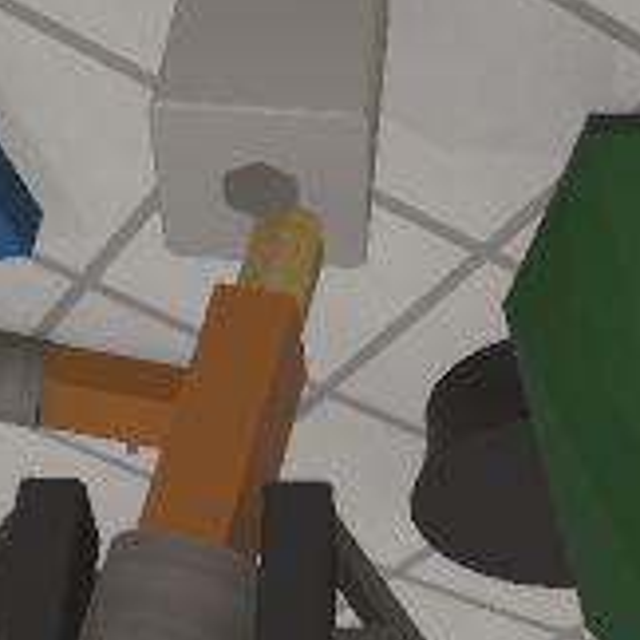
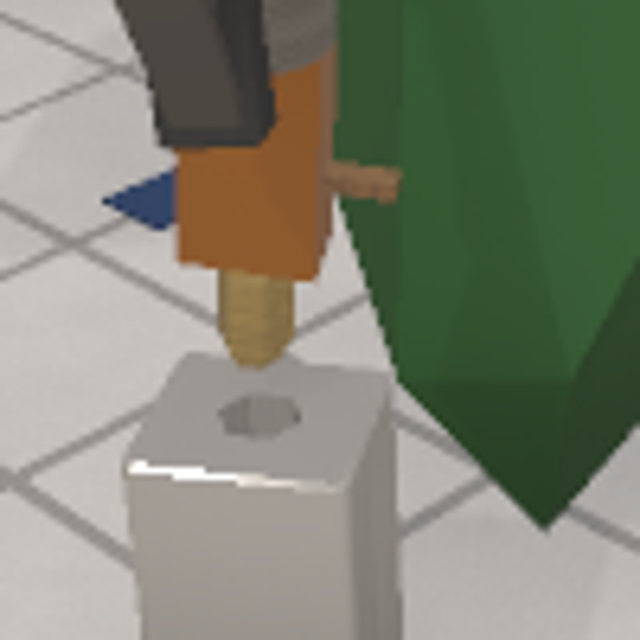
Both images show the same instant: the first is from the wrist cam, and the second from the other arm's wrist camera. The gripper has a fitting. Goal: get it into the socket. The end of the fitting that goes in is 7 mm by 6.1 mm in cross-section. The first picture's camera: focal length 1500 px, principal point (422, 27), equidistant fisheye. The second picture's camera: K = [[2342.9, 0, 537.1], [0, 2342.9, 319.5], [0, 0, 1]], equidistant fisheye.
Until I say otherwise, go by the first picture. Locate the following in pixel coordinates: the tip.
(296, 219)

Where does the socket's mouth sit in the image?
(261, 191)

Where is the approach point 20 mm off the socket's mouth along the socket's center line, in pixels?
(233, 365)

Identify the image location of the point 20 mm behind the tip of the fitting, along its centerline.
(239, 408)

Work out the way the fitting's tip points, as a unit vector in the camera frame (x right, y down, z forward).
[0.18, -0.70, 0.69]

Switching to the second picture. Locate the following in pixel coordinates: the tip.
(255, 354)

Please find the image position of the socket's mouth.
(259, 415)

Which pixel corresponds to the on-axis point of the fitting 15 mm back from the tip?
(254, 222)

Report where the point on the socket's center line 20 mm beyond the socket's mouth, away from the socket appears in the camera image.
(246, 220)

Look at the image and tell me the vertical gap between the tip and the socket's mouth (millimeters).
4.2

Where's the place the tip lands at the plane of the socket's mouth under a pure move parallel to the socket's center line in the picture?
(258, 392)

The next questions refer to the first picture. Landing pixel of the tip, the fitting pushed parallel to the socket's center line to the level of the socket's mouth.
(301, 185)

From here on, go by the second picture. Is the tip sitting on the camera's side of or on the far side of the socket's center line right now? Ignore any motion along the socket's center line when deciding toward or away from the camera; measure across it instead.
far side

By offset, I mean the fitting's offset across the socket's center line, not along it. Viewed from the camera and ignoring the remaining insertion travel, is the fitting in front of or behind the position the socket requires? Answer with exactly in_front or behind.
behind

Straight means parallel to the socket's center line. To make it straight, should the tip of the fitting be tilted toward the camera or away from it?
The tip should be tilted 9° toward the camera.

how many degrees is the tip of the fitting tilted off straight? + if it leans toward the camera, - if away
-9°

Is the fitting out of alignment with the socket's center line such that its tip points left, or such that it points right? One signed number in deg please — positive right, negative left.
-3

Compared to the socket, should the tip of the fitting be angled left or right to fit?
Right.
